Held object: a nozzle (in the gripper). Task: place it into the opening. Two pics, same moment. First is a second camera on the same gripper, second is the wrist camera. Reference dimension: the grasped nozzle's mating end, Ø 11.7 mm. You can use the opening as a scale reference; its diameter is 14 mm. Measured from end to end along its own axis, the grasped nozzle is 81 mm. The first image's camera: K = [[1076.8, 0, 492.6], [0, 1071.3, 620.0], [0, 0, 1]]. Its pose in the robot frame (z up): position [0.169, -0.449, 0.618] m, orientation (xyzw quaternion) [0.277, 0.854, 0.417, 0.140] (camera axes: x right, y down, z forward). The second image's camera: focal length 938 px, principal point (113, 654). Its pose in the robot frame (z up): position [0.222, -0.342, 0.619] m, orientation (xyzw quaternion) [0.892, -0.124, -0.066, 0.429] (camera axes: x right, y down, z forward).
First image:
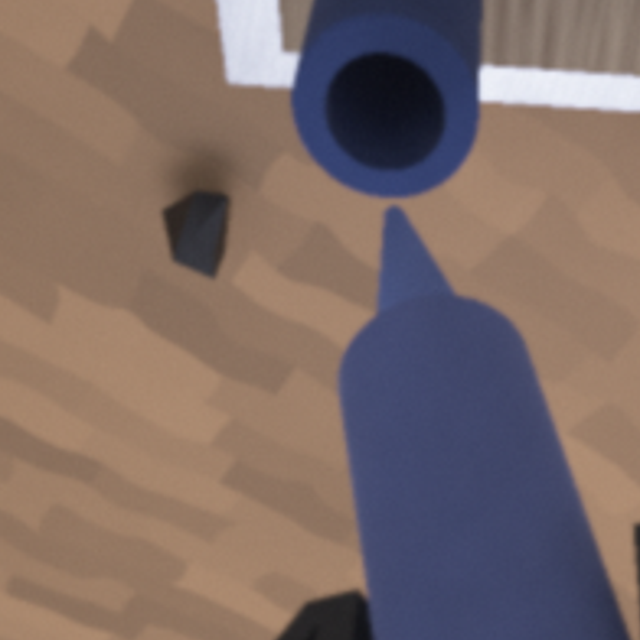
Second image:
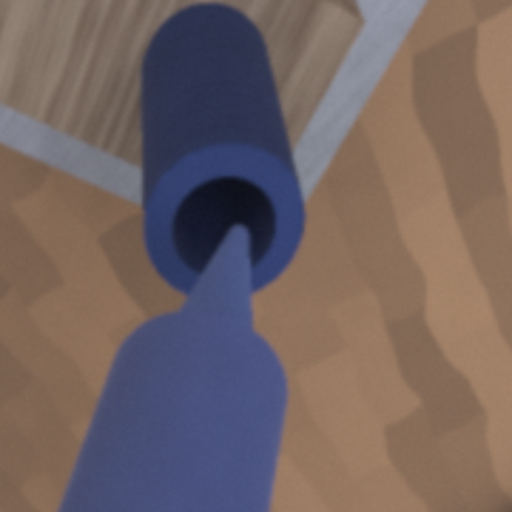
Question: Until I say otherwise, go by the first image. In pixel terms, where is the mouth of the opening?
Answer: (385, 114)
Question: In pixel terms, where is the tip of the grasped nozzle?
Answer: (394, 215)
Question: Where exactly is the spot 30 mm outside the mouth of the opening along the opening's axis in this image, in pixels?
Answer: (364, 266)
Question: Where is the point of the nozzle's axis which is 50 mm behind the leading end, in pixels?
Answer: (466, 508)
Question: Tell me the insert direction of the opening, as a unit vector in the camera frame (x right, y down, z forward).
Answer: [0.01, -0.79, 0.61]
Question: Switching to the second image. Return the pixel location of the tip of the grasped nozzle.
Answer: (238, 234)
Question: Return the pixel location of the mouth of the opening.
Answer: (223, 229)
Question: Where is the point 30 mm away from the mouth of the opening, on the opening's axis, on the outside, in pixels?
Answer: (240, 360)
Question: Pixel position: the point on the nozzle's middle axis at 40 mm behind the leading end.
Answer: (184, 441)
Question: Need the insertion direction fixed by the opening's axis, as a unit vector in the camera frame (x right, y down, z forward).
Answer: [0.01, -0.78, 0.62]
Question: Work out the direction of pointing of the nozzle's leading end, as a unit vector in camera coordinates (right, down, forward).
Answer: [0.21, -0.77, 0.61]
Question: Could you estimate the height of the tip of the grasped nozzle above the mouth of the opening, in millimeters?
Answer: 12.1 mm
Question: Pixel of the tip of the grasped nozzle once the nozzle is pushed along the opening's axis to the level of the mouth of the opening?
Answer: (231, 187)
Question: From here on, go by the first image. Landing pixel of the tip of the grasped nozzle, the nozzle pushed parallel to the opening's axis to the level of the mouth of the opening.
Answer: (400, 158)
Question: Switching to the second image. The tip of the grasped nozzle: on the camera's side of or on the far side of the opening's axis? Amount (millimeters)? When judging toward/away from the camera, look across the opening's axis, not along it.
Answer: Camera's side, 5.3 mm
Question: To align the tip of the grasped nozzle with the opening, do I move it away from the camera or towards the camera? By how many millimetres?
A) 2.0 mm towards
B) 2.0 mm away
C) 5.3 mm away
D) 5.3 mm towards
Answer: C
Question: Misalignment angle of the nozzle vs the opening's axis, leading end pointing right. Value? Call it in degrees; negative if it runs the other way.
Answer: 11
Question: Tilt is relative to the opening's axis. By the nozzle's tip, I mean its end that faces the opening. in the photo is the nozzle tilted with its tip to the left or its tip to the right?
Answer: right
